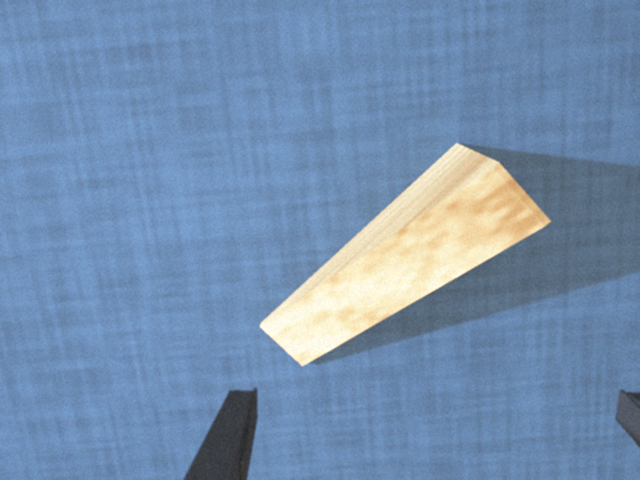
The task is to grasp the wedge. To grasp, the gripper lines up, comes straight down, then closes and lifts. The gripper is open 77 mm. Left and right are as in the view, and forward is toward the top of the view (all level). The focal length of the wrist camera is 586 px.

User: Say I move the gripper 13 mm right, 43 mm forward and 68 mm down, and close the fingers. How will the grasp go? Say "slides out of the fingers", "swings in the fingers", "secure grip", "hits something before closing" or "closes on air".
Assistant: slides out of the fingers

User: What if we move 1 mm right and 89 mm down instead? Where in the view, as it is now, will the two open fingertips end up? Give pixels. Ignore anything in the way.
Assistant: (282, 271) and (496, 272)

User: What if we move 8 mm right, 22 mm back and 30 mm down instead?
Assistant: (301, 417) and (583, 418)

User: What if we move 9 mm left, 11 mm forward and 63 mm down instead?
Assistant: (245, 264) and (492, 265)

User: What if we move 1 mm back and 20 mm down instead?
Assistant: (265, 364) and (577, 365)

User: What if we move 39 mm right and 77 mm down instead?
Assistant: (394, 281) and (619, 283)

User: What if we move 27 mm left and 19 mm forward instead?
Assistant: (122, 319) and (499, 321)
